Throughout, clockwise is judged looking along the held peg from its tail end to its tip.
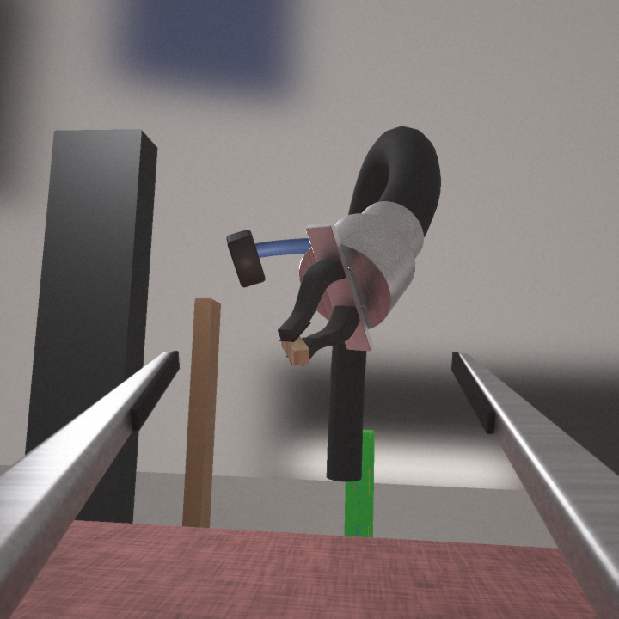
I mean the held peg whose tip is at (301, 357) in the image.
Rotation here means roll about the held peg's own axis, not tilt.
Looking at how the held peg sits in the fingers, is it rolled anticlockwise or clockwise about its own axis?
Anticlockwise
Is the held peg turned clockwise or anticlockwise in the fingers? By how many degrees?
20° anticlockwise
